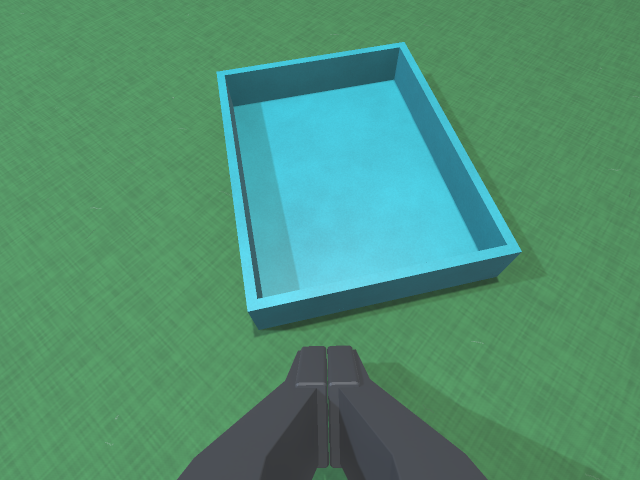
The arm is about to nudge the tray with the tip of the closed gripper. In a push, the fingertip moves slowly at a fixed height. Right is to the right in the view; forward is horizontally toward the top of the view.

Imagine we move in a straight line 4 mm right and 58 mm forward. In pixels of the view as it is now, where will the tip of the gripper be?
(336, 233)

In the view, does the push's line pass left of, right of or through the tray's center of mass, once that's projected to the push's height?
Through it

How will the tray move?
It slides along with almost no turn.

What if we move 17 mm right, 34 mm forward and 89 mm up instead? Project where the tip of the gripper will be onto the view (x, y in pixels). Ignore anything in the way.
(419, 89)

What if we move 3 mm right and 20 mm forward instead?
(334, 322)

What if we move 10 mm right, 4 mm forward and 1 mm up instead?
(357, 367)

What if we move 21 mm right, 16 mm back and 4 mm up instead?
(396, 431)
